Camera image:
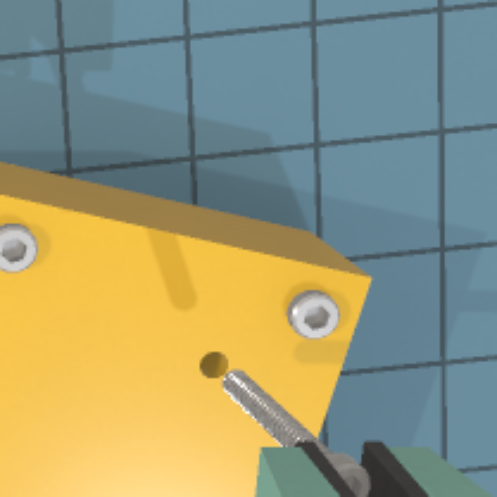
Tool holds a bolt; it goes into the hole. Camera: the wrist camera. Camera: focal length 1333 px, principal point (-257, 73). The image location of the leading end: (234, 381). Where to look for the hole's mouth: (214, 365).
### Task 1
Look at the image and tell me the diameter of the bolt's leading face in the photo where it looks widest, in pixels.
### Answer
28 px

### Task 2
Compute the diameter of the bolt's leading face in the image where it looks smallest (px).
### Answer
24 px

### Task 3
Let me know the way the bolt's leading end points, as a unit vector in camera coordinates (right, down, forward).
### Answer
[-0.09, -0.20, 0.98]

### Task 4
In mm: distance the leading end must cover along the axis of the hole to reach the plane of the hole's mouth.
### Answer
8.2 mm

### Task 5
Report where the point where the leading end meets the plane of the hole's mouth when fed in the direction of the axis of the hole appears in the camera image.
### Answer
(208, 351)

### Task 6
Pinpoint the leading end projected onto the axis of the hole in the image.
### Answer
(240, 396)

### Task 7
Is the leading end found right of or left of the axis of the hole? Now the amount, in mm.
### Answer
left, 0.8 mm

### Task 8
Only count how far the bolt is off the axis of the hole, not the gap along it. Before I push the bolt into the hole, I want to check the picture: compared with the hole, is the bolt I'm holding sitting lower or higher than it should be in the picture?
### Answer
higher

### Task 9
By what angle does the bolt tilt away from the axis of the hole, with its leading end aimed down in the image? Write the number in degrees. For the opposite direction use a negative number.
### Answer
0
